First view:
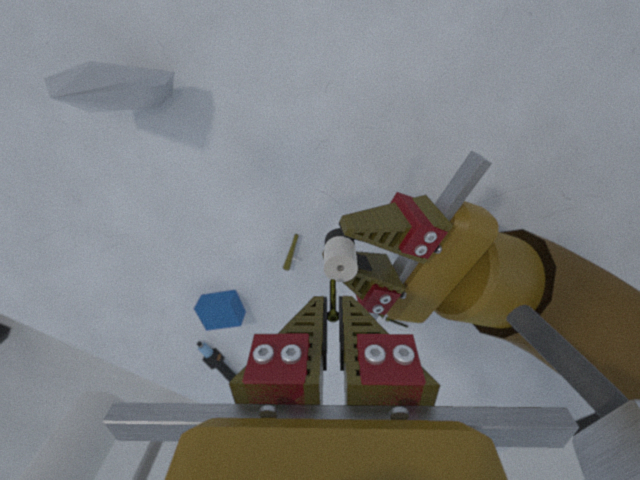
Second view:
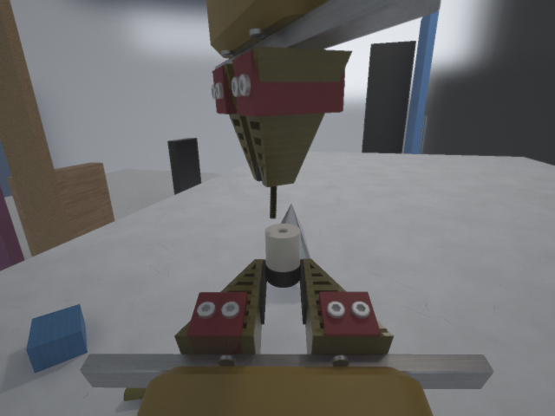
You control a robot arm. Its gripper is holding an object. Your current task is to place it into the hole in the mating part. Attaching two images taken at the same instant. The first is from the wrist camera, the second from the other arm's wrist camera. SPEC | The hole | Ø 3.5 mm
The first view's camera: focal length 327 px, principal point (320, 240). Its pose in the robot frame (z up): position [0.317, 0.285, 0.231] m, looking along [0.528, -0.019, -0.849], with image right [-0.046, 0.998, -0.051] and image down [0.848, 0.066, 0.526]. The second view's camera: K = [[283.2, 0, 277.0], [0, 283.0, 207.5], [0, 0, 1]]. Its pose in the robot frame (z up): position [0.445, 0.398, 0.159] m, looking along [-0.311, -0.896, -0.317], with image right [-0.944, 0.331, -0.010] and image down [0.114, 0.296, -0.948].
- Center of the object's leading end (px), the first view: (332, 281)
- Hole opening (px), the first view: (340, 269)
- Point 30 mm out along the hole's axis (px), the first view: (342, 318)
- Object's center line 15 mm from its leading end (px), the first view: (332, 303)
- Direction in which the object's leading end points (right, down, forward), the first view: [0.03, -0.50, 0.87]
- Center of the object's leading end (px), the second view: (272, 217)
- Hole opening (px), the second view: (282, 230)
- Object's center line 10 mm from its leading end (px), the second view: (273, 195)
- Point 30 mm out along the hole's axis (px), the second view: (281, 160)
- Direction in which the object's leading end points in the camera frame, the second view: [-0.03, 0.95, 0.33]
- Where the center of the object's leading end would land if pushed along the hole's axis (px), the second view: (273, 228)
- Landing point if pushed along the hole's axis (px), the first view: (332, 274)
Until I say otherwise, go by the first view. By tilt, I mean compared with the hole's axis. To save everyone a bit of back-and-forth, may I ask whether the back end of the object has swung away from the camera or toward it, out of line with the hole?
Toward
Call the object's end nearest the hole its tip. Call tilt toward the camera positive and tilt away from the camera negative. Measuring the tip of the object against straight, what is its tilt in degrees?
-3°
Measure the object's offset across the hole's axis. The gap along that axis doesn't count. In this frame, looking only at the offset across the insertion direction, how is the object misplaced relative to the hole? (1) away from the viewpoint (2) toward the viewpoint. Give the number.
1
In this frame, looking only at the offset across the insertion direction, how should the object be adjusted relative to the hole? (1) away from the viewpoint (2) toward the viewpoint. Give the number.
2
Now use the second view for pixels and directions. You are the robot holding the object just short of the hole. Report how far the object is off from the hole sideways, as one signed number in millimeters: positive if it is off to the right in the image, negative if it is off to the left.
-4.1 mm
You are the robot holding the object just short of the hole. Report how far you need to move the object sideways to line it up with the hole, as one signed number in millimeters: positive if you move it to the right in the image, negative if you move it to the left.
+4.1 mm
